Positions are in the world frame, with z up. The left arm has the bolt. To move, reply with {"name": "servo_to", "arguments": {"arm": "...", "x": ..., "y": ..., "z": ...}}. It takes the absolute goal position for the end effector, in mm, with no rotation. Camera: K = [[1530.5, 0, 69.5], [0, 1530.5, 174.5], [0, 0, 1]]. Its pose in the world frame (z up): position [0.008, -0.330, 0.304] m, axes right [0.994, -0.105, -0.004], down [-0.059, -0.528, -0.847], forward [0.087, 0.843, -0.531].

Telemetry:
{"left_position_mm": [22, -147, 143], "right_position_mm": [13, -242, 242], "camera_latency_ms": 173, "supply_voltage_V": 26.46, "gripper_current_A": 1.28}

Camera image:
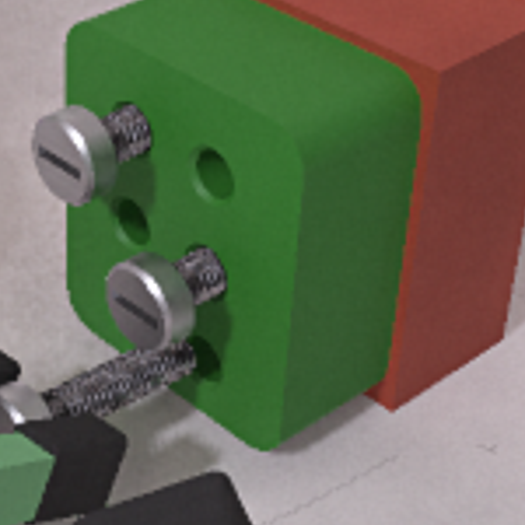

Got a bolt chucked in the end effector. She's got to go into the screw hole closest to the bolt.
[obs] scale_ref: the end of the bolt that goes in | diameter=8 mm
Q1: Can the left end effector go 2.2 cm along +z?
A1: {"name": "servo_to", "arguments": {"arm": "left", "x": 22, "y": -147, "z": 165}}
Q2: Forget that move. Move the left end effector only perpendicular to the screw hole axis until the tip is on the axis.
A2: {"name": "servo_to", "arguments": {"arm": "left", "x": 24, "y": -149, "z": 142}}
